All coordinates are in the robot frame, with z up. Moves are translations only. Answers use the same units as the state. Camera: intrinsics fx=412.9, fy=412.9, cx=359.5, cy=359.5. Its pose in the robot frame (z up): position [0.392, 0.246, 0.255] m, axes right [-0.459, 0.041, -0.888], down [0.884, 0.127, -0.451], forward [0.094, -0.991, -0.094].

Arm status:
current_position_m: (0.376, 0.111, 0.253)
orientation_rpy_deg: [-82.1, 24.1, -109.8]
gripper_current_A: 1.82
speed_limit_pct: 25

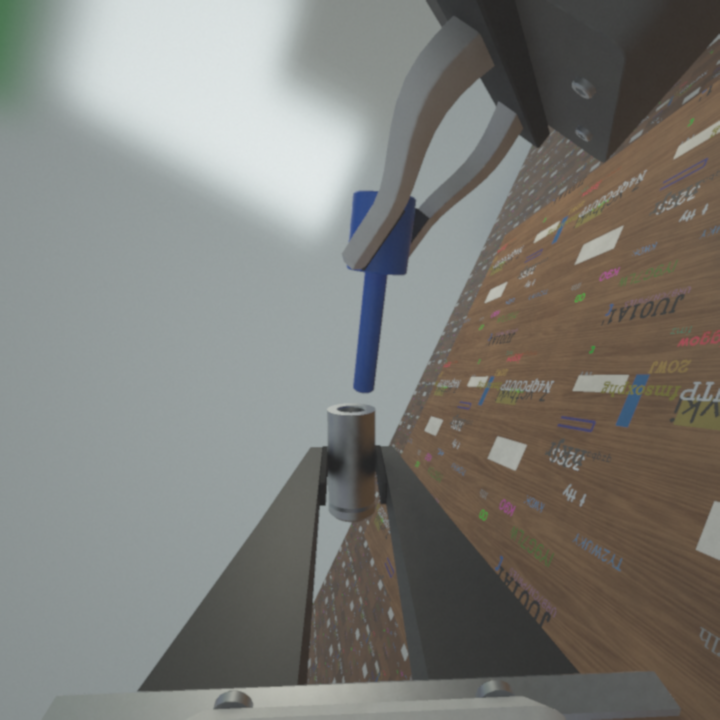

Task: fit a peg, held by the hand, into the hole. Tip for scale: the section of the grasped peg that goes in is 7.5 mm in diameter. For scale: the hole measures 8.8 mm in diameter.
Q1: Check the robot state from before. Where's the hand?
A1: (0.376, 0.111, 0.253)
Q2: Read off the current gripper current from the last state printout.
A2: 1.82 A
